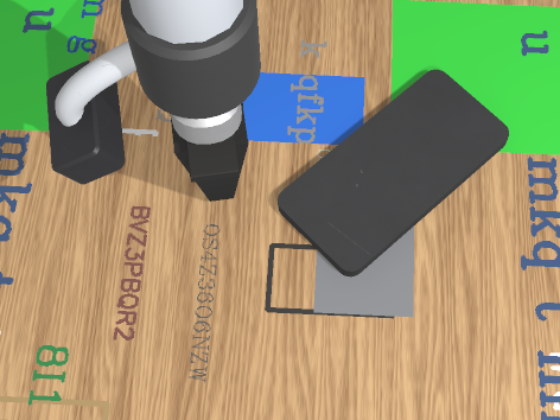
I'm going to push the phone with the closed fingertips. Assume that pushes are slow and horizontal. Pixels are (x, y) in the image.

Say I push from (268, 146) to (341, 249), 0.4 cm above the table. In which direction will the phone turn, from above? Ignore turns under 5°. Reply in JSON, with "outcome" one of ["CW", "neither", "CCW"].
{"outcome": "CCW"}
